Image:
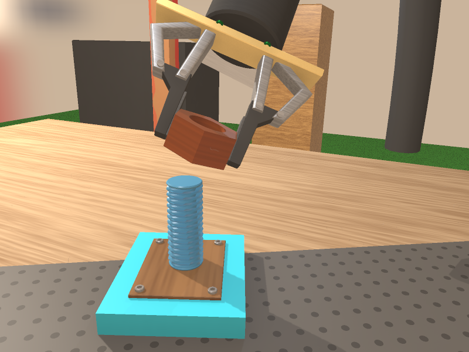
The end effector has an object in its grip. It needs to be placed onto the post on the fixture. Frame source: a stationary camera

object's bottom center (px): [195, 153]
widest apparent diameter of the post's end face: 34 px
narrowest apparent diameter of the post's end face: 11 px
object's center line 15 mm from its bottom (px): [204, 131]
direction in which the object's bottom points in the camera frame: [-0.39, 0.88, 0.28]
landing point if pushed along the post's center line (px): [195, 181]
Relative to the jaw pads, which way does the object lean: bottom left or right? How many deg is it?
0°
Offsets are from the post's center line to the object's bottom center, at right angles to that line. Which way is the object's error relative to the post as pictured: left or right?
Right
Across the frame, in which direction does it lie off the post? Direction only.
right
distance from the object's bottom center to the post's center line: 7.4 mm
